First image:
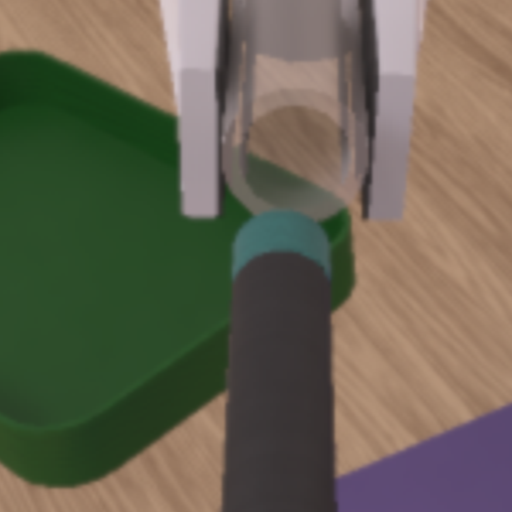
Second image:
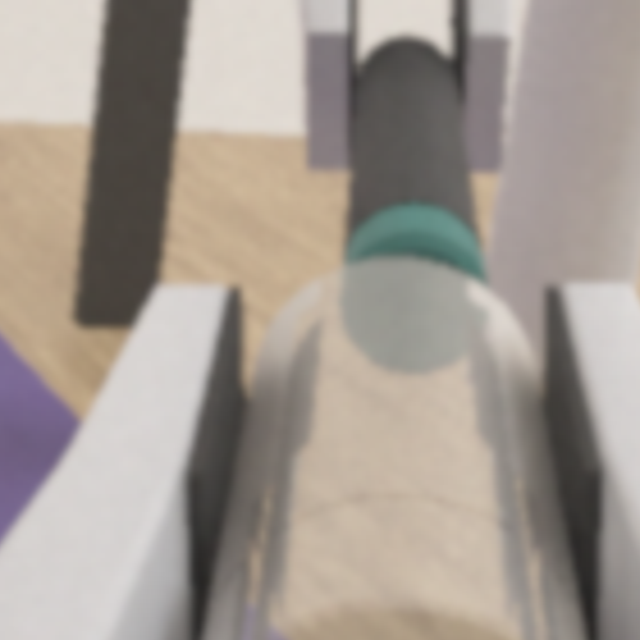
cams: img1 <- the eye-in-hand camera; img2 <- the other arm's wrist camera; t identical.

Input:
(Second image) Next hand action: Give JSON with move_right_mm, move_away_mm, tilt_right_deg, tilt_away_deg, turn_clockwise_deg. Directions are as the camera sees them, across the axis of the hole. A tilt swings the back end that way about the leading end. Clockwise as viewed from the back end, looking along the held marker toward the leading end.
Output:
{"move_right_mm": -1.7, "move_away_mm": -1.2, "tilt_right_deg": 0, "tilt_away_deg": -1, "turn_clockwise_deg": 0}
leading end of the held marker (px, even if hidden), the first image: (281, 248)
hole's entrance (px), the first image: (295, 158)
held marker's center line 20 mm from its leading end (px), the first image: (280, 336)
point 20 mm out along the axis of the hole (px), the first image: (294, 232)
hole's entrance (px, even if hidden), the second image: (394, 393)
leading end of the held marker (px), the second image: (414, 307)
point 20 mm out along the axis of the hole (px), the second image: (394, 303)
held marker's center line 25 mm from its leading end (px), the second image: (411, 226)
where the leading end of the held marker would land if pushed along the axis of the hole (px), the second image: (417, 408)
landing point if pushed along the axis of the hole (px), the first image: (282, 166)
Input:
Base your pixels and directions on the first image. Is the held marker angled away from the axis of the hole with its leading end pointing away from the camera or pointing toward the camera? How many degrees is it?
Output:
1 deg toward
